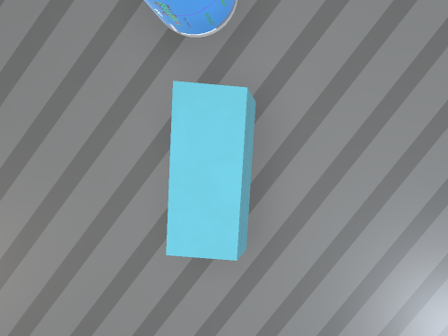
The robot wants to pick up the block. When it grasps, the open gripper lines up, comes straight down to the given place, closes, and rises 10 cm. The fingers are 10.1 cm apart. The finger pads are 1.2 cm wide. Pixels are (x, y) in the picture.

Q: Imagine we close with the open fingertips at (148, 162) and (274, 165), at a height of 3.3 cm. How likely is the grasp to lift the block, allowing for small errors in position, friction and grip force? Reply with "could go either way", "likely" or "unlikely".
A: likely
